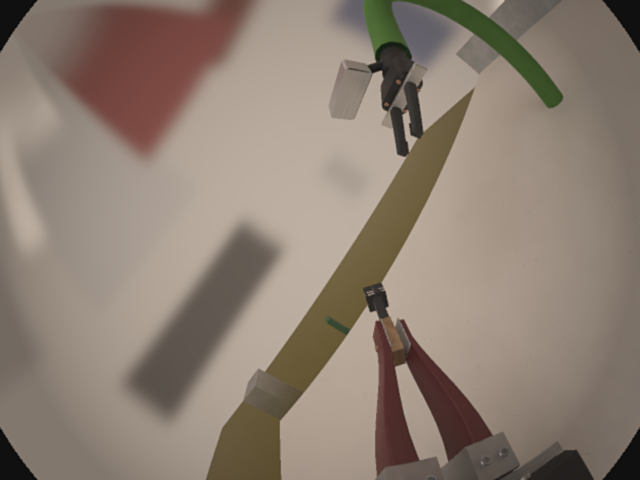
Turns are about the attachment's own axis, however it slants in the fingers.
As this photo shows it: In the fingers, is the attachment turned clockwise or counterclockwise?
Counterclockwise
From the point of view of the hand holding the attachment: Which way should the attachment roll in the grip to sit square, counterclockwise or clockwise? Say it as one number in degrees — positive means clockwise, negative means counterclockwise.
19
